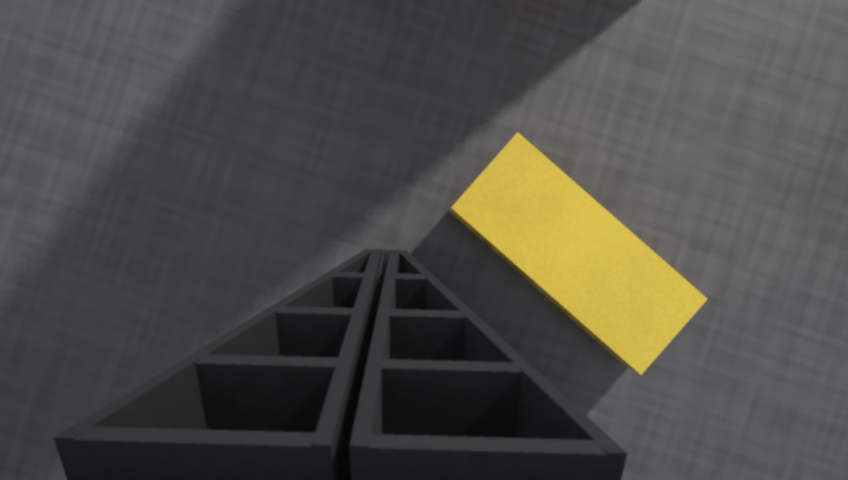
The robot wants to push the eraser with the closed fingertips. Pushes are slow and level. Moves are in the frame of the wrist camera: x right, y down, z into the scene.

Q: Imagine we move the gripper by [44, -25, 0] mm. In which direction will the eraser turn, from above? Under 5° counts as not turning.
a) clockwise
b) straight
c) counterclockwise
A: a
